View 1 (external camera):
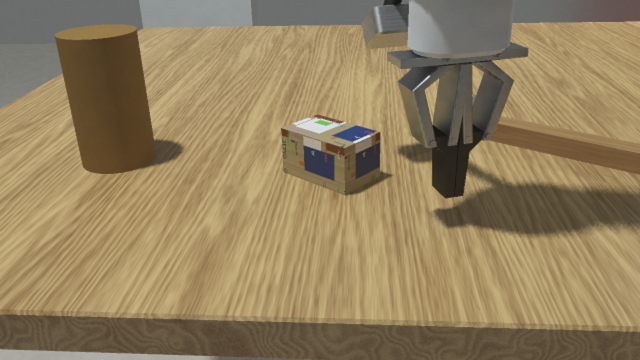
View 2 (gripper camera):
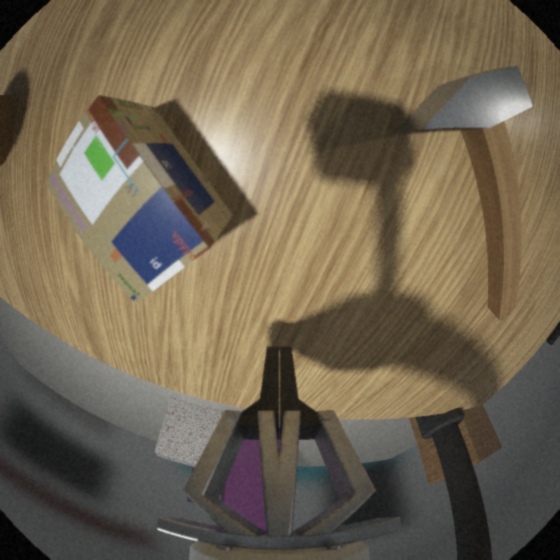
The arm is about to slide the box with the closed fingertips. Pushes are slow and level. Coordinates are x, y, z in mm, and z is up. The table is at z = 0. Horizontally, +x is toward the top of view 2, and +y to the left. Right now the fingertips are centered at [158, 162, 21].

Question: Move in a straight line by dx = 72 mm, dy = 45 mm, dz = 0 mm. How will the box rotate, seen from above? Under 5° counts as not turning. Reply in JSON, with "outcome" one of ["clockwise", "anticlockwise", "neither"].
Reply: {"outcome": "neither"}

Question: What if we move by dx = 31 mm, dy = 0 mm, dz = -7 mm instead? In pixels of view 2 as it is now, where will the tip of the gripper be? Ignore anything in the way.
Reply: [279, 310]

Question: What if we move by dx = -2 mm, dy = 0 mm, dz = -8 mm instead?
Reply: [279, 350]

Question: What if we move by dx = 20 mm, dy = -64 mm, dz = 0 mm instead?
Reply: [391, 330]
